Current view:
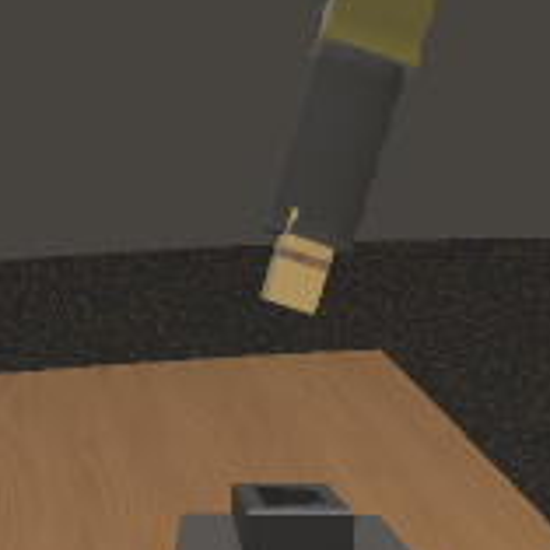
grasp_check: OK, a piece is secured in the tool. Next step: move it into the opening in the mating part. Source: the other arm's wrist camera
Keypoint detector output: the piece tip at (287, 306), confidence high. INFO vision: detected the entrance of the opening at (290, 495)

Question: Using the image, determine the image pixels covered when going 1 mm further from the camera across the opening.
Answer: 1.6
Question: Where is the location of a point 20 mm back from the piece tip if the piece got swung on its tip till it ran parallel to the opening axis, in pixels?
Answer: (288, 136)
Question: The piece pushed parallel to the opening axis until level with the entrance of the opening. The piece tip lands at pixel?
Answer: (283, 484)
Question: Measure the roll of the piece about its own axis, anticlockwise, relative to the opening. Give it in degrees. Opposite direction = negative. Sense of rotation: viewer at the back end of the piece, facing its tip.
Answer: -4
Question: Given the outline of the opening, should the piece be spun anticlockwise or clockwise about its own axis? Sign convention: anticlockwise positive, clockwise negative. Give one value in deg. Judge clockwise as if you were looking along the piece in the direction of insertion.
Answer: 4
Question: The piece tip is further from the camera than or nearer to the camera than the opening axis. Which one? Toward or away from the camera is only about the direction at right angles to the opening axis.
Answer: further
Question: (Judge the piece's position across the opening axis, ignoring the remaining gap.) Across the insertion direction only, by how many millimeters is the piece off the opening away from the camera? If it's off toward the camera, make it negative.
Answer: +7.5 mm
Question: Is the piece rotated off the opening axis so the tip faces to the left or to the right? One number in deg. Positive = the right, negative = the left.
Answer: -16
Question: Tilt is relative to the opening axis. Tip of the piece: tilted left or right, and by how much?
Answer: Left by 16°
